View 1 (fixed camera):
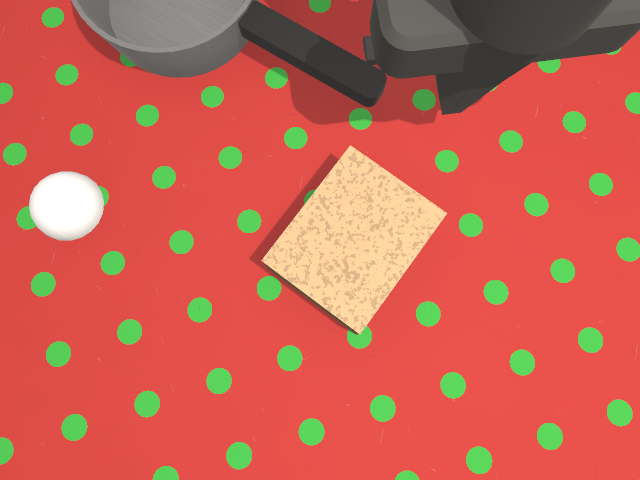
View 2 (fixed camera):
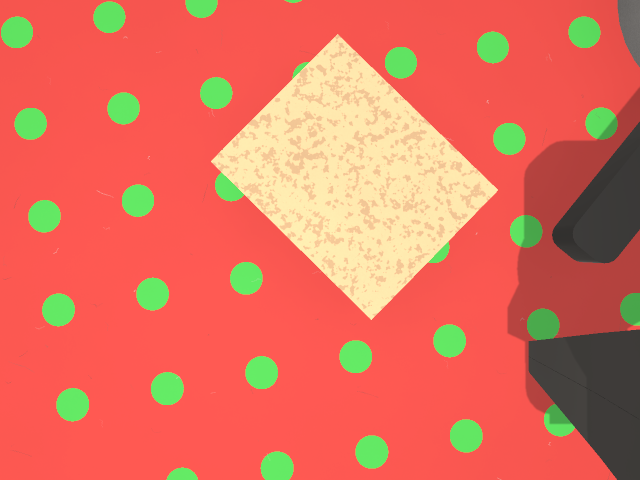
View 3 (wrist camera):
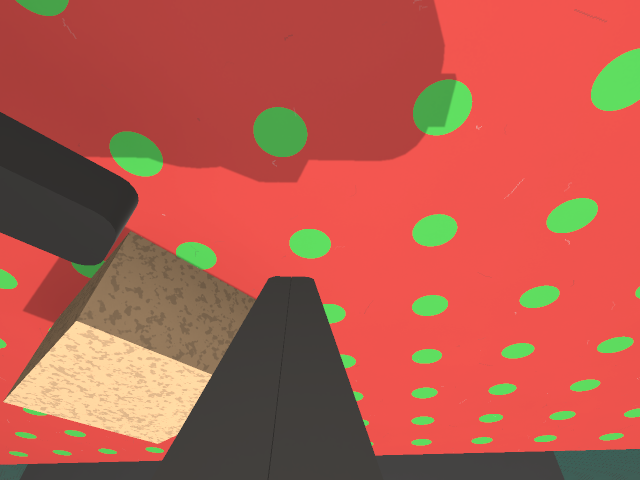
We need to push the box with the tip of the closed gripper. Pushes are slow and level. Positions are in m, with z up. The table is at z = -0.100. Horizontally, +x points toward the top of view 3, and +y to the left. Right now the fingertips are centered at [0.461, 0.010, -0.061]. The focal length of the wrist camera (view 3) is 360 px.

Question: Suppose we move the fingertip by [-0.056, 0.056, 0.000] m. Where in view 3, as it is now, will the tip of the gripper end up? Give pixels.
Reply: [163, 366]

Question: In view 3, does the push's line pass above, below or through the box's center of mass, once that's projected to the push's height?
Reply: Through it

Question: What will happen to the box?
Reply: It slides along with almost no turn.

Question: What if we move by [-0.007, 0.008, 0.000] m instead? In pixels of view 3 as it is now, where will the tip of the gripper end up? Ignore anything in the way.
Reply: [268, 296]

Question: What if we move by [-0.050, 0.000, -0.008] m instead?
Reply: [300, 345]
